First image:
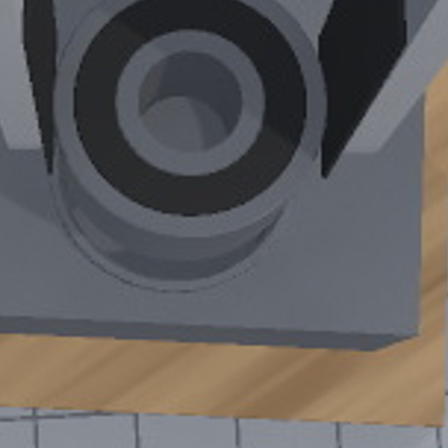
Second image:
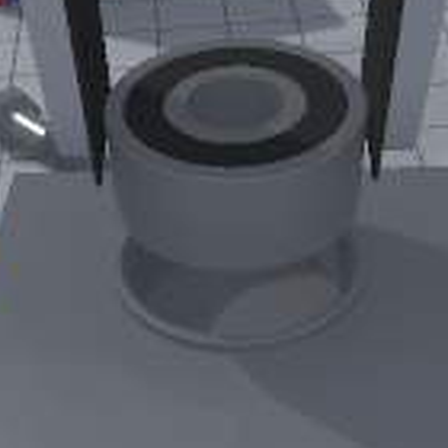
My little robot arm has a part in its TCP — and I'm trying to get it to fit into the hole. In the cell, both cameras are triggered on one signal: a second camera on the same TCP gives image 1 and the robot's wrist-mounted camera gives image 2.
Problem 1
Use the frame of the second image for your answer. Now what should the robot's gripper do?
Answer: It's lined up and straight, so guide it straight in.
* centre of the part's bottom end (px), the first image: [180, 141]
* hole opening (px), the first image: [174, 166]
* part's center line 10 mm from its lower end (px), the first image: [186, 115]
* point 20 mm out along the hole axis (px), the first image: [186, 120]
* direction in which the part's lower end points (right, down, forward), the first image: [-0.01, 0.06, 1.00]
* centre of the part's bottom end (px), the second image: [237, 191]
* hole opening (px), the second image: [239, 252]
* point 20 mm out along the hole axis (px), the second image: [235, 143]
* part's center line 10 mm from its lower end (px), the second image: [236, 132]
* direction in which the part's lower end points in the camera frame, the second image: [0.04, 0.65, 0.76]
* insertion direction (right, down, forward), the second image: [0.04, 0.66, 0.75]
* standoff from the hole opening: 11.8 mm
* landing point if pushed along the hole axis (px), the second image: [239, 252]
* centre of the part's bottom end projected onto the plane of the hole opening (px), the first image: [174, 166]
